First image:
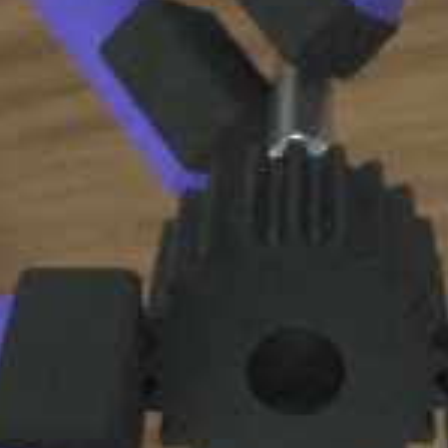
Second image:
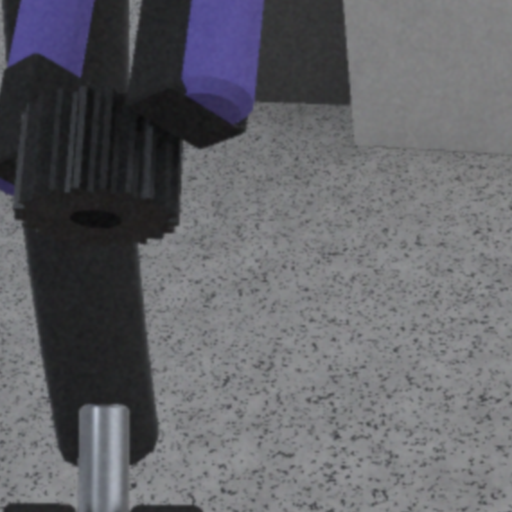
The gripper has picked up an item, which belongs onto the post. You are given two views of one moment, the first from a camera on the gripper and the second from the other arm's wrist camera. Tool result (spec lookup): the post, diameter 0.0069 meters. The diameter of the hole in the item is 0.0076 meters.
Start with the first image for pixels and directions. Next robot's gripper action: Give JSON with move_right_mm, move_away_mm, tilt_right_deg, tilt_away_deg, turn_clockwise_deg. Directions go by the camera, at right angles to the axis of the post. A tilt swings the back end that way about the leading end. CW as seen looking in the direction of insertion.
{"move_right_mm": 0.0, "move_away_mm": 2.1, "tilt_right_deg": 0, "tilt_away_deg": -4, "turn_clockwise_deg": 0}
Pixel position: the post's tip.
(300, 169)
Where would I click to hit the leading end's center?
(298, 270)
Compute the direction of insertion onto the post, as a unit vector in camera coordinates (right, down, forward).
[0.00, -0.18, 0.98]
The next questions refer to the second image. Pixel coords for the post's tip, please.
(104, 406)
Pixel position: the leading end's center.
(95, 219)
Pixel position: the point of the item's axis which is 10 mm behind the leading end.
(100, 156)
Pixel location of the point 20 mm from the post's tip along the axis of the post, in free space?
(106, 267)
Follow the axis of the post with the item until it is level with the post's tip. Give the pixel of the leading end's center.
(93, 405)
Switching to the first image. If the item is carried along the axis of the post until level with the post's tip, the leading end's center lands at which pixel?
(301, 149)
